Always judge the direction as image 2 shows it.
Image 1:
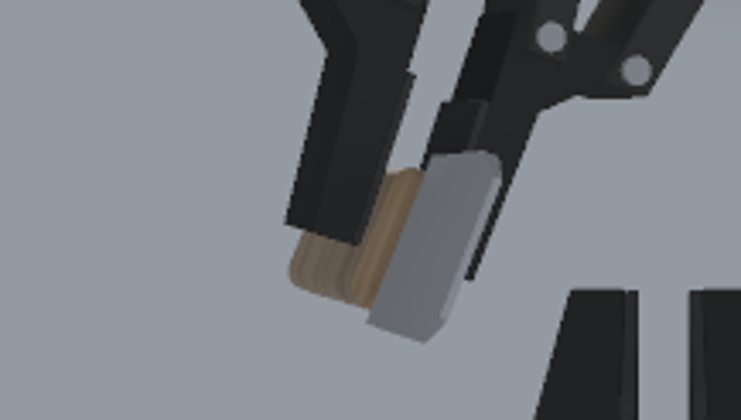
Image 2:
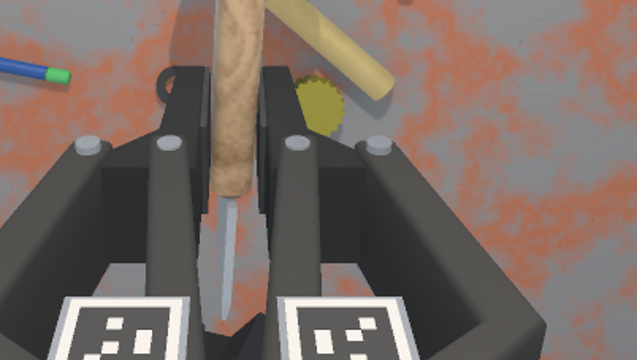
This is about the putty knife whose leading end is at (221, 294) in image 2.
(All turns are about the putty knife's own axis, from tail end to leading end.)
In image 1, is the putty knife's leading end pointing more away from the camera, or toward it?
Toward
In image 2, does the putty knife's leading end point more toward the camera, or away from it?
Away
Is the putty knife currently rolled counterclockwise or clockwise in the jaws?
Counterclockwise
